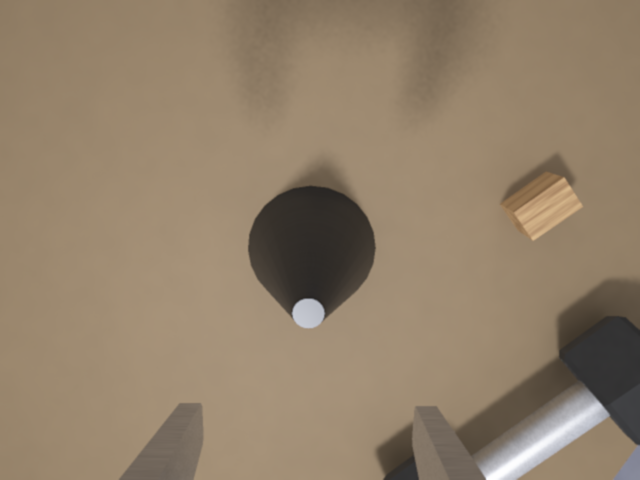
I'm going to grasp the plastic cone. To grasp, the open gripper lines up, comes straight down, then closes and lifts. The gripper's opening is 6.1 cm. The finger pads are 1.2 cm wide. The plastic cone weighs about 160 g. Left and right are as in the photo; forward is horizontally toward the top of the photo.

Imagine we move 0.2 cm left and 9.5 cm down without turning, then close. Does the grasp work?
Yes

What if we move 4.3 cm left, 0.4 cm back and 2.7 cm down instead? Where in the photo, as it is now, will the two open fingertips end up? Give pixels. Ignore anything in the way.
(96, 384) and (274, 386)

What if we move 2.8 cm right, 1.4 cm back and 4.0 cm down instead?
(303, 388) and (467, 391)

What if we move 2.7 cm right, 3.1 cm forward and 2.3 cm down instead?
(299, 292) and (491, 295)

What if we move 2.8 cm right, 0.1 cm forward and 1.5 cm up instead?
(296, 451) and (529, 454)

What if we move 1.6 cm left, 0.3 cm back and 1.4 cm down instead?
(162, 403) and (355, 405)

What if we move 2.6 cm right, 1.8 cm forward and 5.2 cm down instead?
(300, 297) and (461, 300)

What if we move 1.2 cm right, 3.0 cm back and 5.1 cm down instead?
(264, 411) and (417, 413)
